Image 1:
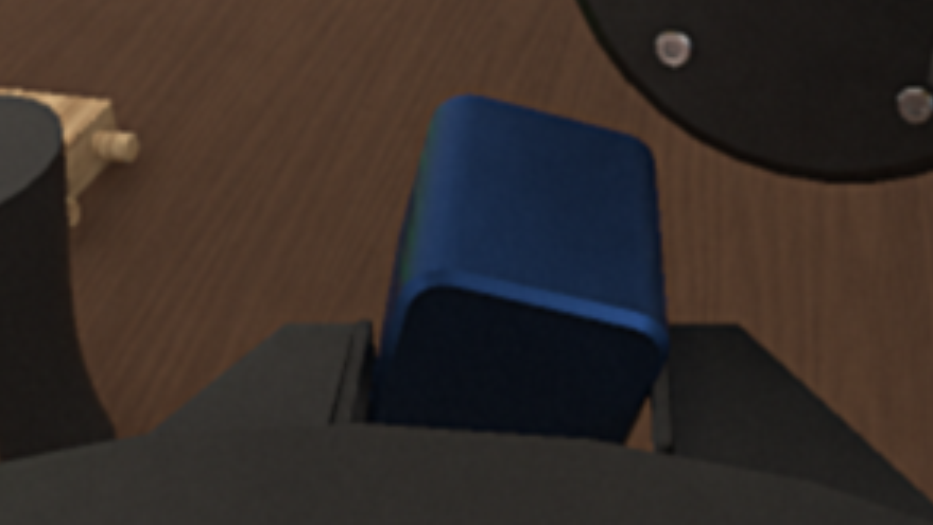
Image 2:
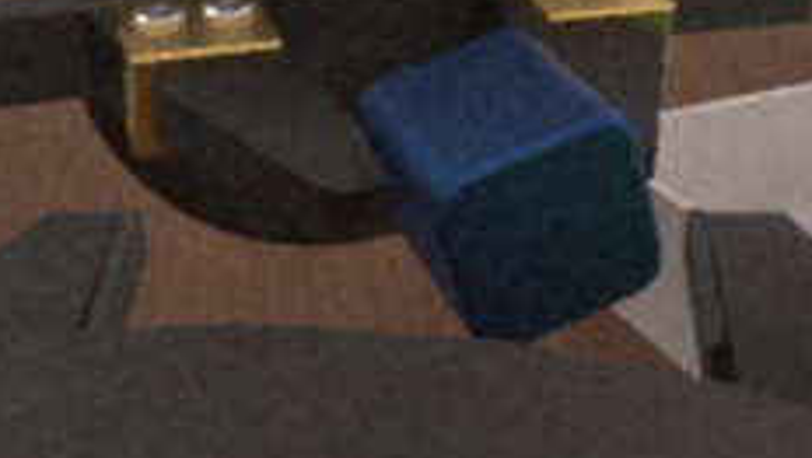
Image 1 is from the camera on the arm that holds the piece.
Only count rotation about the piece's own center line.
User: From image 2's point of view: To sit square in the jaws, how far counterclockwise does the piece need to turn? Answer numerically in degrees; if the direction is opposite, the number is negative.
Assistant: -18
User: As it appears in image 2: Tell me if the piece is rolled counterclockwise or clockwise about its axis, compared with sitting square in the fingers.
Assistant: Counterclockwise
